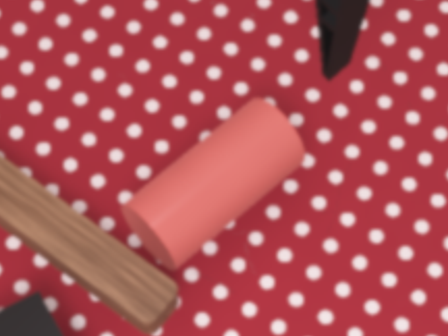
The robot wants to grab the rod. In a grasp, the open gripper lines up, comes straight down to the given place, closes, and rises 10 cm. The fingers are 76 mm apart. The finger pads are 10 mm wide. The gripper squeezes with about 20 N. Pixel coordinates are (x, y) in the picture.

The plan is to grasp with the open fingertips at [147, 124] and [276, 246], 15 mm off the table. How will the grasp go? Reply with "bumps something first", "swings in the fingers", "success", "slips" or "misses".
success
